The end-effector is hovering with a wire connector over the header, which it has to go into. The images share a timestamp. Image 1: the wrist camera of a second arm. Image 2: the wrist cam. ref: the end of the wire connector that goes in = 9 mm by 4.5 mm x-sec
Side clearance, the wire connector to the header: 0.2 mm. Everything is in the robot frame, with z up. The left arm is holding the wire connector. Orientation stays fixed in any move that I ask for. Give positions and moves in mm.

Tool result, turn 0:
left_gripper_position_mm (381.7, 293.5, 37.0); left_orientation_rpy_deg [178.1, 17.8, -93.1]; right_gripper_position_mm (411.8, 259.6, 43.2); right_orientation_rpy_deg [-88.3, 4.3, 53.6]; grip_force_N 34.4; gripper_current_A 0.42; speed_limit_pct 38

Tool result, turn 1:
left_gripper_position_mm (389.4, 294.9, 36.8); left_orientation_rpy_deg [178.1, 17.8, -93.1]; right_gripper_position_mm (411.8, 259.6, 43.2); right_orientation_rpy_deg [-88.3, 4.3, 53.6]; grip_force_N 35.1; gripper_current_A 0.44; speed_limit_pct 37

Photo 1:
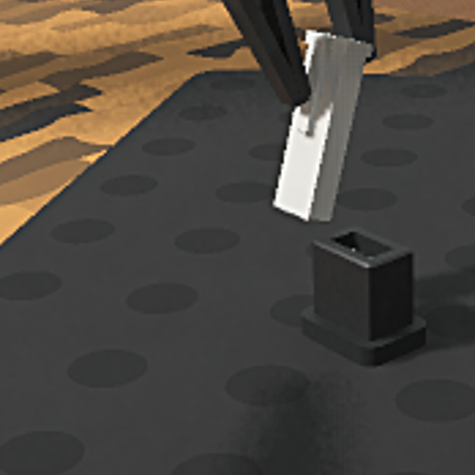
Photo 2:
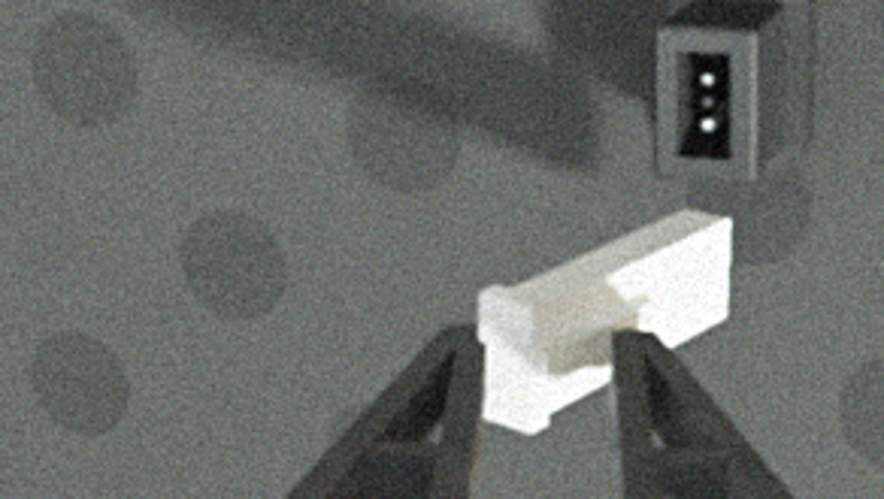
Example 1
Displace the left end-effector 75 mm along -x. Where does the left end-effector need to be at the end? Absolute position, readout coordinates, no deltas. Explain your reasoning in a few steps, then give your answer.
Now at (389.4, 294.9, 36.8)
Move by (-75.0, 0.0, 0.0)
x: 389.4 - 75.0 = 314.4
y: 294.9 + 0.0 = 294.9
z: 36.8 + 0.0 = 36.8
Final answer: (314.4, 294.9, 36.8)

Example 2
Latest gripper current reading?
0.44 A
